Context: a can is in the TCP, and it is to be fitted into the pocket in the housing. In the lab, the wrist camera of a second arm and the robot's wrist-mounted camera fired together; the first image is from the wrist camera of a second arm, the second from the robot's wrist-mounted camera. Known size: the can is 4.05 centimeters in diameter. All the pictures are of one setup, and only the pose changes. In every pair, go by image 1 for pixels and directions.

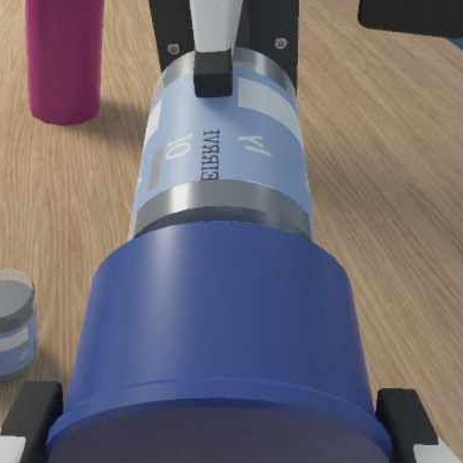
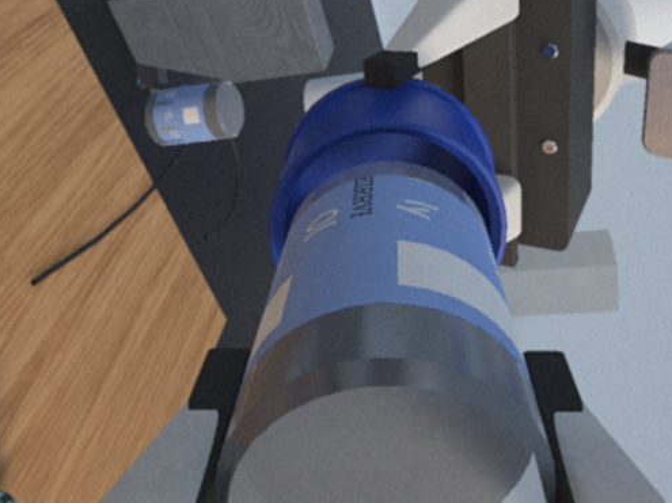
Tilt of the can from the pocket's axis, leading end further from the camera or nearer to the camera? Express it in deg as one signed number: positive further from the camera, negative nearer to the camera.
0

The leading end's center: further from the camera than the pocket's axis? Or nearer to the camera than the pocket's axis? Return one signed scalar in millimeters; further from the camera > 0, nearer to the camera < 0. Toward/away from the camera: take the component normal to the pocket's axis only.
0.0

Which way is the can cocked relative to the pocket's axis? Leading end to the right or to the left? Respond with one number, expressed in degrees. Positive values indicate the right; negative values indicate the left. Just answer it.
0

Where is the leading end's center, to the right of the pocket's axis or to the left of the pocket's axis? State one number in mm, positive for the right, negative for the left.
0.0
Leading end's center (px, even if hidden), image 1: (221, 277)
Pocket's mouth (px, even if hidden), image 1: (221, 301)
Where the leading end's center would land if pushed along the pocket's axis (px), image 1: (221, 301)

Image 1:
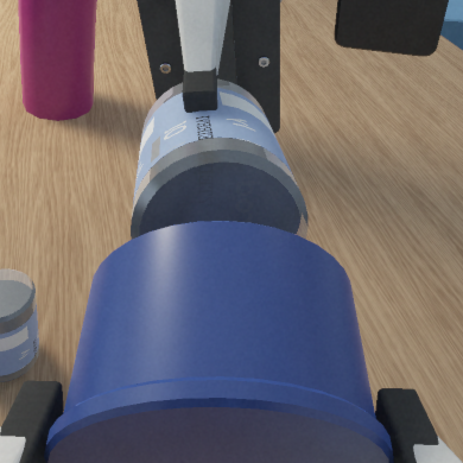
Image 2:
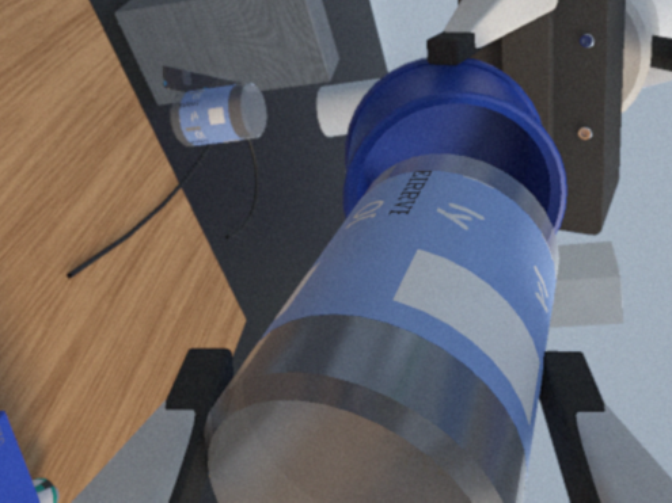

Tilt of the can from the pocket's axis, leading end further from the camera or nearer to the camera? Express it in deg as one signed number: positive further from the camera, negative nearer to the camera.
-20

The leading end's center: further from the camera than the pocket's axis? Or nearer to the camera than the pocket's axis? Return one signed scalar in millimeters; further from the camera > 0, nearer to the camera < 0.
1.6

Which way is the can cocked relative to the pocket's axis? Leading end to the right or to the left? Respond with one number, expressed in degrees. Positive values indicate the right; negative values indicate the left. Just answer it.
5

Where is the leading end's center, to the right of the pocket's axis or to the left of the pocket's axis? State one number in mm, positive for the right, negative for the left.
-0.2
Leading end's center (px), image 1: (221, 235)
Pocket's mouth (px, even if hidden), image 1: (221, 301)
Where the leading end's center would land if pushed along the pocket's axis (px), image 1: (220, 306)
